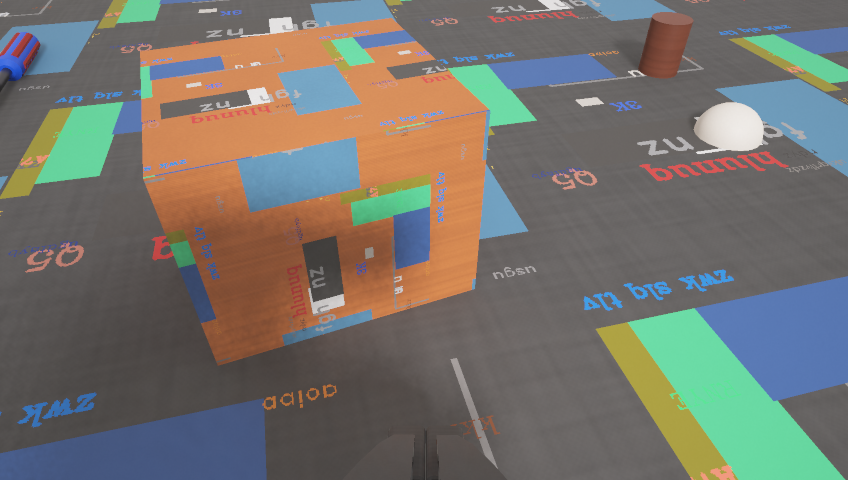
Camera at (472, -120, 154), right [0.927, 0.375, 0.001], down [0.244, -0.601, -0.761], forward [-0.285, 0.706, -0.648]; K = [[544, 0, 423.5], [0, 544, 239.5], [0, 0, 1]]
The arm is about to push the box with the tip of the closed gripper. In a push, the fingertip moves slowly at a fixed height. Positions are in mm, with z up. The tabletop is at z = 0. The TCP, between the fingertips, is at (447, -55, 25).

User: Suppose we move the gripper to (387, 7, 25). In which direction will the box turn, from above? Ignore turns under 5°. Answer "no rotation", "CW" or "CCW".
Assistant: no rotation

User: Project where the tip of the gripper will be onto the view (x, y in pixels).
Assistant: (337, 242)

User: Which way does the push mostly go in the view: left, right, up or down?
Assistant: up

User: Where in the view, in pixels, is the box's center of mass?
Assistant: (313, 174)
